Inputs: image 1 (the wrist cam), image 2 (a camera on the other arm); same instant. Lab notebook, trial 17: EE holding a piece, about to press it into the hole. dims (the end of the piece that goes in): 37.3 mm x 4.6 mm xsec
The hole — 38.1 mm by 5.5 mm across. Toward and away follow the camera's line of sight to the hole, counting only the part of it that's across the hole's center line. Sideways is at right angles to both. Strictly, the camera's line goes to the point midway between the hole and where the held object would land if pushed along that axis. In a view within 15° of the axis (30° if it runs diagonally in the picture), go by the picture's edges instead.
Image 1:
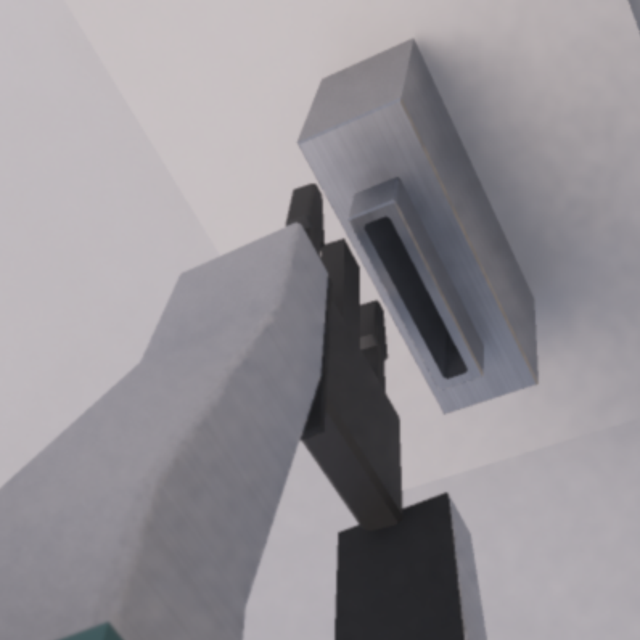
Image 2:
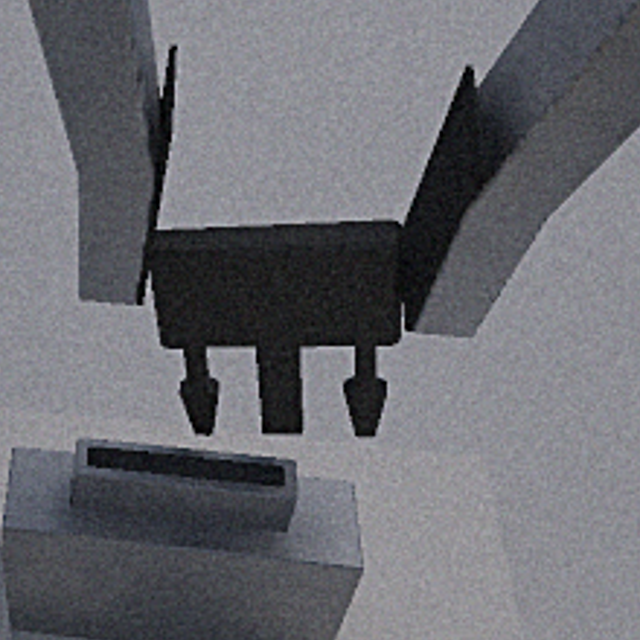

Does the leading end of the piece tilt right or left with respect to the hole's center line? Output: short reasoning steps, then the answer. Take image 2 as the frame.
Leading end at x=283, y=427
30 mm back along its center line: x=275, y=314
If it were straight, that would be at x=316, y=314
The difference has a component of 39.8 px left
At about 5.9 px/mm, that's 39.8 / 5.9 = 6.7 mm
Its rear end leans asin(6.7 / 30) = 13° that way, so its leading end points right
Answer: right

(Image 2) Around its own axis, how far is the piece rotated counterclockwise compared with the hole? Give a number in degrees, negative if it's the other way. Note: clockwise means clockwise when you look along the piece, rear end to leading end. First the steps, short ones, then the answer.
Across its leading end, its midline runs from x=195, y=426 to x=375, y=428
Matched to the hole, that would run from x=194, y=431 to x=375, y=422
So it's rolled about 5° clockwise
Answer: -5

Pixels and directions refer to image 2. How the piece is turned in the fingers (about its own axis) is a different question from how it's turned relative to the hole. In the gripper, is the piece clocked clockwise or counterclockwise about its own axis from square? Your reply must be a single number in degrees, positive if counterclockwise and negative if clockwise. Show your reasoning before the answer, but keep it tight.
Across its leading end, its midline runs from x=195, y=426 to x=375, y=428
Square in the fingers, that would run from x=194, y=431 to x=375, y=423
So it's rolled about 4° clockwise
Answer: -4

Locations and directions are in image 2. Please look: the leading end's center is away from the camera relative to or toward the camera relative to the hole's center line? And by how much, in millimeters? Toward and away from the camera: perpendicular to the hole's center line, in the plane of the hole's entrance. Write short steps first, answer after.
Image 2: leading end at x=283, y=427, hole at x=185, y=466
Image 1: leading end at x=340, y=254, hole at x=417, y=301
Let g be the gap along the axis, d the offset away from image 2's camera, and s the offset to the right in image 2
s ≈ 16.0 mm
In image 2 it looks 11.4 mm out along the axis: 0.66 g + 0.75 d - 0.04 s = 11.4
In image 1 it looks -15.1 mm across the axis (right is positive): -0.95 d - 0.32 s = -15.1
Solving: g = 6.3 mm, d = 10.5 mm
Answer: 10.5 mm away
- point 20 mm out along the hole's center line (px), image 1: x=411, y=358
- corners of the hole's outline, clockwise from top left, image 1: x=362, y=225, x=388, y=214, x=469, y=372, x=444, y=380
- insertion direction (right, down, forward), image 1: [0.10, -0.54, 0.83]
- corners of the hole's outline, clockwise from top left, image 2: x=87, y=445, x=284, y=465, x=286, y=487, x=86, y=466
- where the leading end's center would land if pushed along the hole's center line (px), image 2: x=277, y=448
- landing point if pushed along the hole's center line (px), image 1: x=344, y=238

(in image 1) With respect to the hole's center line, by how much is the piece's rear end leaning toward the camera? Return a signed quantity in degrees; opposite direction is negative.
-11
